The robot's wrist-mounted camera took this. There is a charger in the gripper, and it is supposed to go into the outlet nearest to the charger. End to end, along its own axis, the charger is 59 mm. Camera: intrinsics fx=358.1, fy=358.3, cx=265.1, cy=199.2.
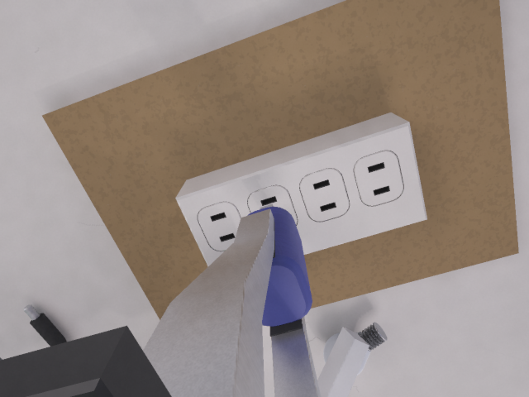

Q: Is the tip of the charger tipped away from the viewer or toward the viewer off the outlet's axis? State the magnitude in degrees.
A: 1 degree toward
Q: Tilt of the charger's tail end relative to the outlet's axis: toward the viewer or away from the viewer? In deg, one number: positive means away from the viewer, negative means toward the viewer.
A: 1
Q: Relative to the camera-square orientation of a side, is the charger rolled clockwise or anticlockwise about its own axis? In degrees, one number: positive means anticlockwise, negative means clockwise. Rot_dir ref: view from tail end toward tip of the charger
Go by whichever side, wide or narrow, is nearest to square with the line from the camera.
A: 17
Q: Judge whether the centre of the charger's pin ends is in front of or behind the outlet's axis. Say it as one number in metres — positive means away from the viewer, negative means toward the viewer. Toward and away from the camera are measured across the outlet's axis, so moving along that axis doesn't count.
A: -0.001
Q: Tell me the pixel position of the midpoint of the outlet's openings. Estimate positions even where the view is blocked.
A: (272, 211)
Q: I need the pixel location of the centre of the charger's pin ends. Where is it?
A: (270, 217)
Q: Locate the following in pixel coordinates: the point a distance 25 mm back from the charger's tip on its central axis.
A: (271, 244)
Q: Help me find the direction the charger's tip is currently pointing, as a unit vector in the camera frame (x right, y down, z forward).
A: [0.00, -0.41, 0.91]
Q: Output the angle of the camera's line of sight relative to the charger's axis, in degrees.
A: 27
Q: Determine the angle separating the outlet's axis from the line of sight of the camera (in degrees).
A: 25
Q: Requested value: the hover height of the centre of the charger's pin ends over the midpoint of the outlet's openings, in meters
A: 0.009
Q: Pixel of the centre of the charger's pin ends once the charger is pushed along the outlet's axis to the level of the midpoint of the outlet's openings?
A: (270, 210)
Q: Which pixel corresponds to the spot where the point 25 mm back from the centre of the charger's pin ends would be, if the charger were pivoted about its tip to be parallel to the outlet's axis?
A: (271, 243)
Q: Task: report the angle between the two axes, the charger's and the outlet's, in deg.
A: 1
